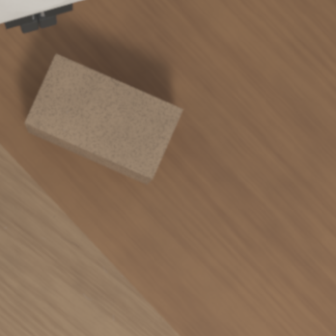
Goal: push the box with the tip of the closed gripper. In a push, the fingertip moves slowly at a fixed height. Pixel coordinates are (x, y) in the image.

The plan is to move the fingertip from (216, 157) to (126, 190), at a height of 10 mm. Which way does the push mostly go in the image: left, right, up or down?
left

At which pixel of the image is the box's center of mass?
(103, 121)

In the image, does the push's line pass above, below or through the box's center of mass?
Below it

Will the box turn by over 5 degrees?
Yes.
